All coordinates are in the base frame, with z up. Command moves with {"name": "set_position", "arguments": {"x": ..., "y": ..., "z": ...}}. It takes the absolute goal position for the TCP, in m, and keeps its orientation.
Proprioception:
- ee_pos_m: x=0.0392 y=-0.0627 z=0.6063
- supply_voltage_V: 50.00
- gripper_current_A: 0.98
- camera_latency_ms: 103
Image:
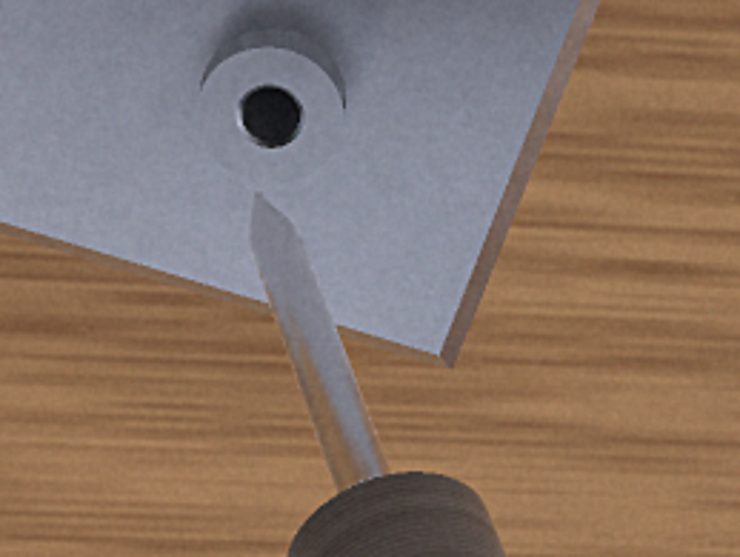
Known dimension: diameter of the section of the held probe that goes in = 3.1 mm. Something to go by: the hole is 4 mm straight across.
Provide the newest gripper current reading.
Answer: 0.98 A
